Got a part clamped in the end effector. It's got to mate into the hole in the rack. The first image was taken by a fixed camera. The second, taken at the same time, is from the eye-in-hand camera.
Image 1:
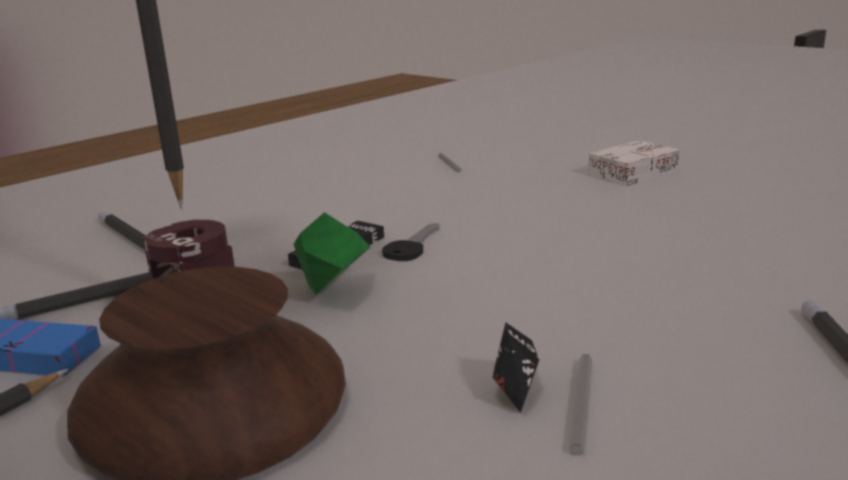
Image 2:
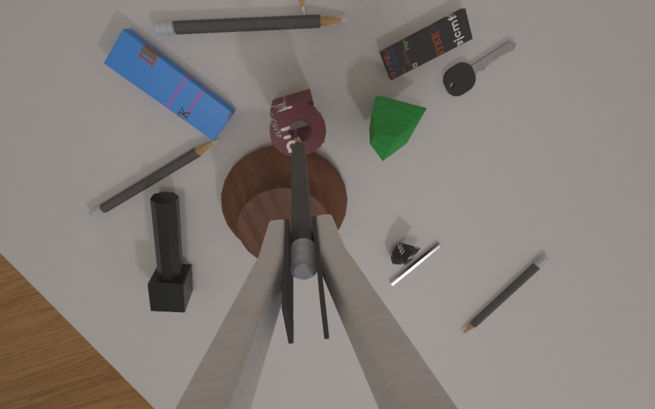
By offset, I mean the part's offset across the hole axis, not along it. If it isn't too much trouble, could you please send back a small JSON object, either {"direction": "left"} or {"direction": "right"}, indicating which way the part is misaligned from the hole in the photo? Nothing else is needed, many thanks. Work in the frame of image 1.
{"direction": "left"}

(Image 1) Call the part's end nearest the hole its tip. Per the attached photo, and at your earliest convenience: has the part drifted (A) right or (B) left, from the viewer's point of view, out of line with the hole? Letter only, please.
B

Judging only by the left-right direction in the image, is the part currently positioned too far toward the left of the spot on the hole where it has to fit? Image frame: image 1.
Yes
